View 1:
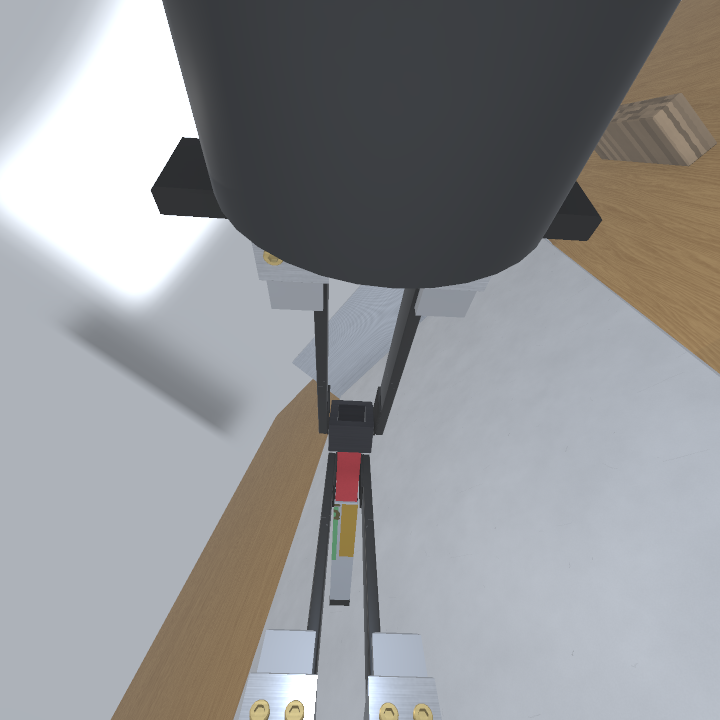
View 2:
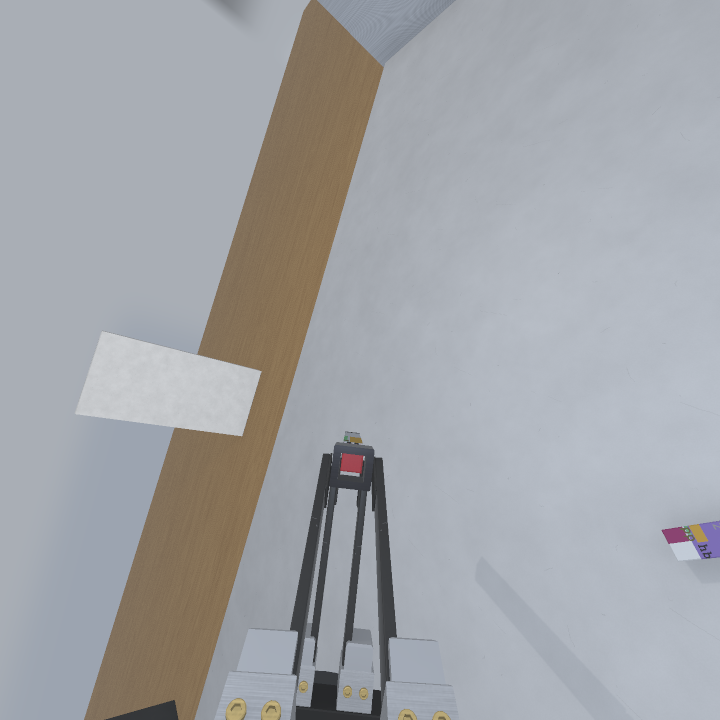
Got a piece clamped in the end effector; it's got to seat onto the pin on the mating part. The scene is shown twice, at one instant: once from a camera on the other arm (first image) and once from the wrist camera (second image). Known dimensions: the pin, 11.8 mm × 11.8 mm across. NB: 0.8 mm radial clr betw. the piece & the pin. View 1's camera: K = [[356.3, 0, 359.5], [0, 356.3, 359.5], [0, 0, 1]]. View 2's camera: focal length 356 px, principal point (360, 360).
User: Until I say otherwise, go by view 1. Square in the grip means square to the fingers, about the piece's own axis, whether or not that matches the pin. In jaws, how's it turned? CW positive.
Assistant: +2.4°

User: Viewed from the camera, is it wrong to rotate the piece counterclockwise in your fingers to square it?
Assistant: No
